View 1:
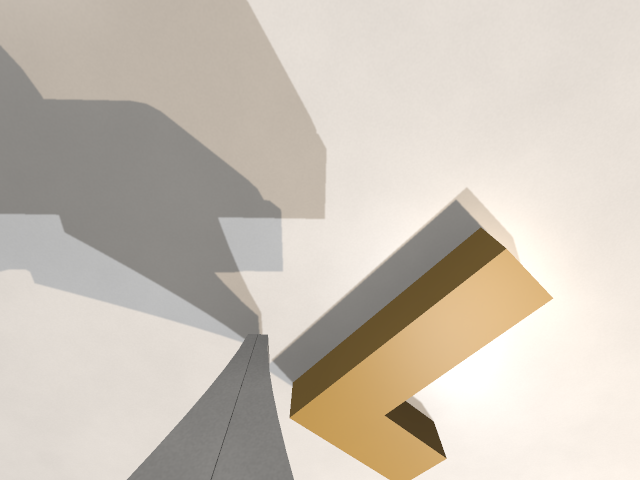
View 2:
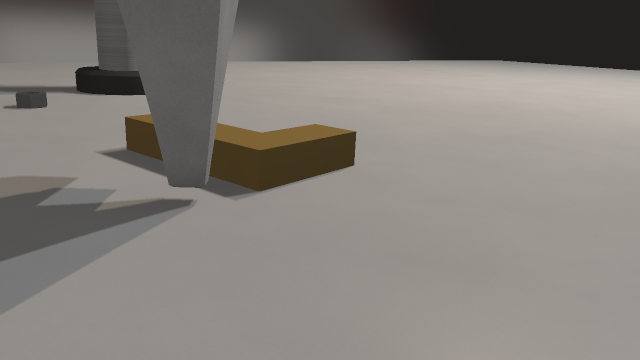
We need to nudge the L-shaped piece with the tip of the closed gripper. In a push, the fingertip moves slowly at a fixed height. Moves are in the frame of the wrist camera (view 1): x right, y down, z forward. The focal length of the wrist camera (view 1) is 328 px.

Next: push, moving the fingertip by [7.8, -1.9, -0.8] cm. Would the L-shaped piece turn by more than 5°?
Yes
